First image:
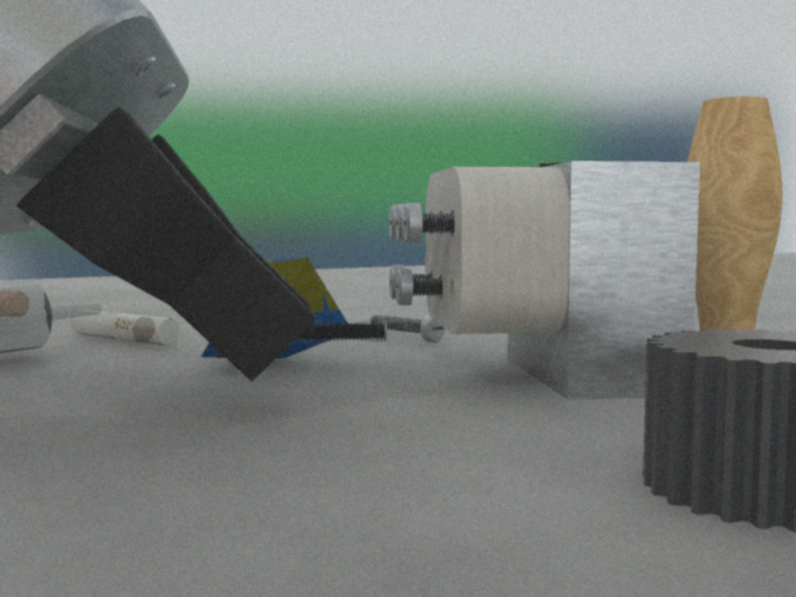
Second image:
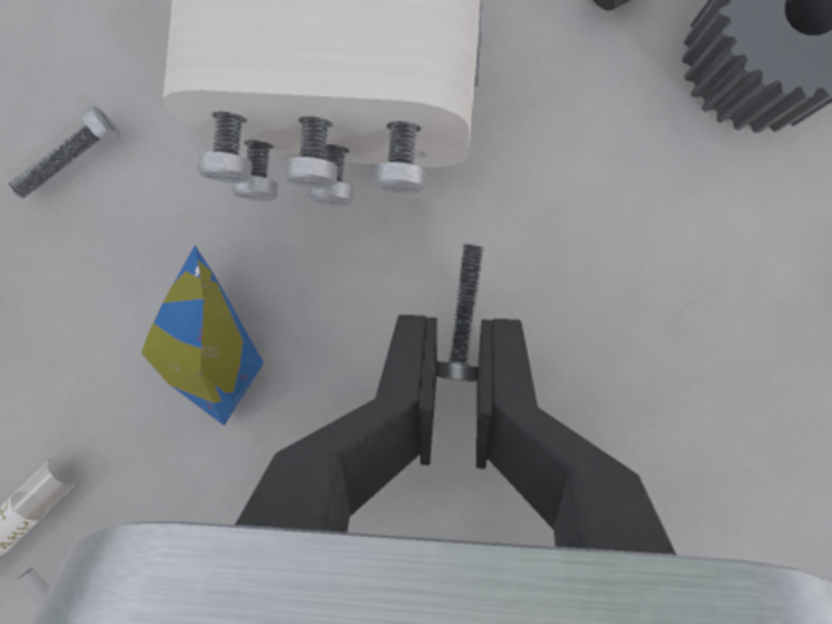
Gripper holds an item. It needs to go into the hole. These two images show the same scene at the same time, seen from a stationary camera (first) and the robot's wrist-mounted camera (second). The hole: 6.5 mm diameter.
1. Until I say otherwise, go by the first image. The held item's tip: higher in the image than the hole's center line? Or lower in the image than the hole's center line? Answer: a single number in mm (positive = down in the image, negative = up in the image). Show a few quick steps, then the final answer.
Tip at [386, 331], hole at [452, 292]
Gap along the axis ≈ 17.2 mm
Pushed straight in, it lands at [463, 329]
Its miss has a component of 37.8 px down in the image
Scale that way ≈ 4.33 px/mm
Offset = 37.8 / 4.33 = 8.7 mm
=> 8.7
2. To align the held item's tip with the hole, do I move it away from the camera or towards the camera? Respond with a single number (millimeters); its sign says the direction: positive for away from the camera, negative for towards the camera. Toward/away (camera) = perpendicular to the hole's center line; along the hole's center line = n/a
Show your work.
The first image: tip at [386, 331], hole at [452, 292]
The second image: tip at [473, 245], hole at [411, 153]
Let g be the gap along the axis, d the offset away from the first image's camera, and s the offset downward in the first image
s ≈ 8.7 mm
In the first image it looks 14.5 mm out along the axis: 0.98 g + 0.18 d = 14.5
In the second image it looks 15.2 mm across the axis (right is positive): -0.98 d + 0.22 s = 15.2
Solving: g = 17.3 mm, d = -13.6 mm
=> 13.6
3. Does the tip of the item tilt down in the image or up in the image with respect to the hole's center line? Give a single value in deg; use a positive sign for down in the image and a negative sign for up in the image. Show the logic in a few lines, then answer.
Tip at [386, 331]
10 mm back along its center line: [340, 331]
If it were straight, that would be at [341, 331]
The difference has a component of 0.3 px up in the image
At about 4.56 px/mm, that's 0.3 / 4.56 = 0.1 mm
Its back end leans asin(0.1 / 10) = 1° that way, so its tip points down in the image
=> 1
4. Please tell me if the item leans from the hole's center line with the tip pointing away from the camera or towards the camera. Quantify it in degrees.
towards, 3 degrees
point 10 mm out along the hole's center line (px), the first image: [410, 292]
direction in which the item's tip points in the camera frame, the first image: [1.00, 0.00, 0.06]
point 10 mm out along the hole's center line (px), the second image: [407, 200]
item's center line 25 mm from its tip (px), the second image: [458, 358]
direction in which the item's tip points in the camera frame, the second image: [0.13, -0.99, 0.02]
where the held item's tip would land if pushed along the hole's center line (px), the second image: [480, 167]
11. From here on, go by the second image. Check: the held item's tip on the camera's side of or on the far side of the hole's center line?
far side
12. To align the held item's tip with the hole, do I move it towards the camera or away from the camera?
towards
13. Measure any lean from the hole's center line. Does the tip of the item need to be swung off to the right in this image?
No.
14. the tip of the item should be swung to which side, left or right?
left
